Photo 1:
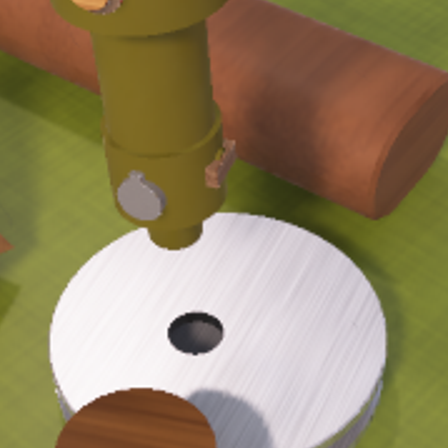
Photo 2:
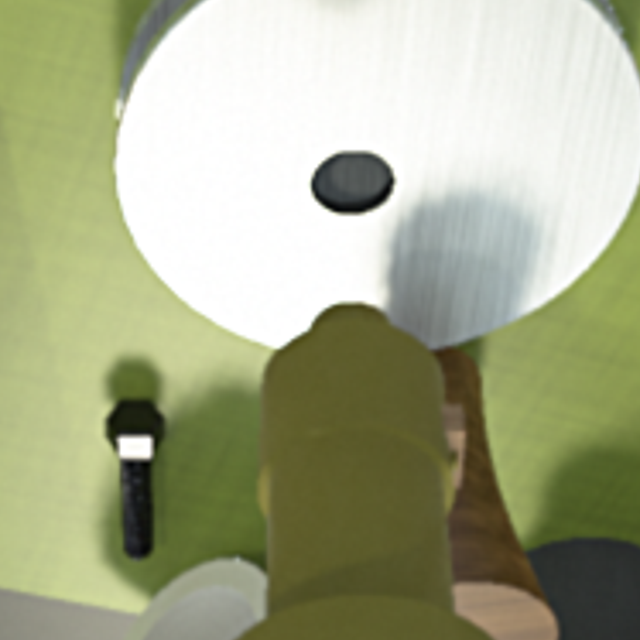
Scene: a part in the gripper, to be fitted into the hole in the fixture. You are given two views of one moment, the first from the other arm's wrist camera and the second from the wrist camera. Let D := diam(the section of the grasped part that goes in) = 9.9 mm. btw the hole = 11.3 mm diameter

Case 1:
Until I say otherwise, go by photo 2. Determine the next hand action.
Swing the part's rear end 3.3° right and 2.3° away from the camera, pivoting on its tip. Shift the part 2.6 mm right. Then slide it straight in.
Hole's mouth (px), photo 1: [195, 332]
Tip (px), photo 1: [175, 232]
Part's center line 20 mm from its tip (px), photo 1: [163, 140]
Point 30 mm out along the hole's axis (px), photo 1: [188, 222]
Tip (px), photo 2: [349, 330]
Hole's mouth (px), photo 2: [352, 183]
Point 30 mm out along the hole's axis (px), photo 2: [376, 351]
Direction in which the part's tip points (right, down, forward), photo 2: [0.02, -0.55, 0.84]
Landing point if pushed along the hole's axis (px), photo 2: [331, 183]
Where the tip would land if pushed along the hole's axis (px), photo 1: [183, 329]

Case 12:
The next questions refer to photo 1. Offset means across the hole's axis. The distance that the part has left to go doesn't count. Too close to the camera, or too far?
Too far.

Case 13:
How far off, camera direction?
1.2 mm too far from the camera.
